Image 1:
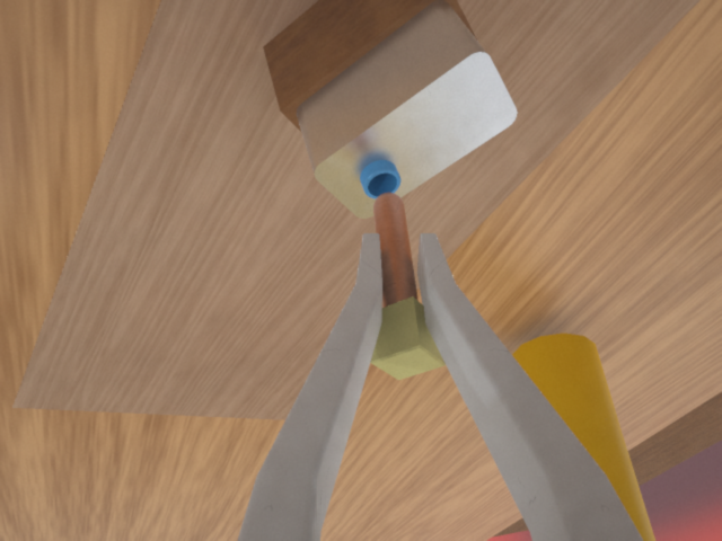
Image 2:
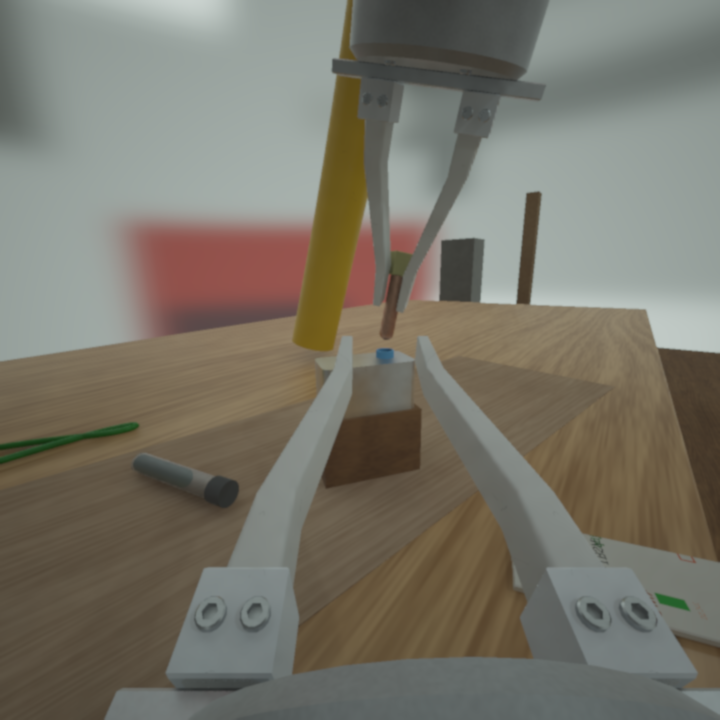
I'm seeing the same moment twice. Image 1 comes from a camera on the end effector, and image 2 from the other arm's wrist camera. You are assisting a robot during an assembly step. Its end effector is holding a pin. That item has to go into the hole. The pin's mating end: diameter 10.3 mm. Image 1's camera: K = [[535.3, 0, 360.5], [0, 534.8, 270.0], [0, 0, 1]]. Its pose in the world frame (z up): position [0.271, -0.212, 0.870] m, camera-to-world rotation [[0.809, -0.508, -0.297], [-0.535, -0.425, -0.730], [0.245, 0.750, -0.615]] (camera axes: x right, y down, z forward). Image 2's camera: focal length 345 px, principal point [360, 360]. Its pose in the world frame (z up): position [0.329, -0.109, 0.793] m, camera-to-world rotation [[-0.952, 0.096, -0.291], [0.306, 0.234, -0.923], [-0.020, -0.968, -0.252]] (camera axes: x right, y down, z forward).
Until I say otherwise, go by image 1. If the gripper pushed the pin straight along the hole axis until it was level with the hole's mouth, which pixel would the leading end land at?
[381, 181]
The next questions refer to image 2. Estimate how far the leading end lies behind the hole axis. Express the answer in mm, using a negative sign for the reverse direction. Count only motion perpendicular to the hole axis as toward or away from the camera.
-1.9
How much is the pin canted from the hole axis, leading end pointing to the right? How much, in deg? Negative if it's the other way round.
-11
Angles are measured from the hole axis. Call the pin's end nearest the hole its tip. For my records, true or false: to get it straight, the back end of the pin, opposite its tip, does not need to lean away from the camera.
True
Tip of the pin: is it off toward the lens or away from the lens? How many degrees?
Toward the lens, 2°
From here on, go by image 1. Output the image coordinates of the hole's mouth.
[382, 185]
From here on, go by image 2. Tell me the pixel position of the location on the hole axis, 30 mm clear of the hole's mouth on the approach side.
[384, 308]
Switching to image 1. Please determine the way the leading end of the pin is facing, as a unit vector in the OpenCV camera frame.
[-0.06, -0.82, 0.57]
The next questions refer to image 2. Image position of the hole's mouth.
[384, 349]
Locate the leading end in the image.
[385, 339]
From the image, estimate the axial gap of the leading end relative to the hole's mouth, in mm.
7.9 mm
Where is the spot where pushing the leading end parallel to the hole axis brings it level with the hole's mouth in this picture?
[385, 350]
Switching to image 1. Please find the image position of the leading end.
[387, 196]
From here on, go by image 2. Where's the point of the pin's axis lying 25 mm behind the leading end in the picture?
[392, 305]
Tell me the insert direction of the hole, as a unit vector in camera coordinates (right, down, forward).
[0.02, 0.97, 0.25]
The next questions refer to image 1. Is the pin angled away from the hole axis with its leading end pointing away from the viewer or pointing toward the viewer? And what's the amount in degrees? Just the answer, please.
toward, 1 deg
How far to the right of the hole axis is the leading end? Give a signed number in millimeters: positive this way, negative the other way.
0.0
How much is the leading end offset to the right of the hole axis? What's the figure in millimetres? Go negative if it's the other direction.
0.0
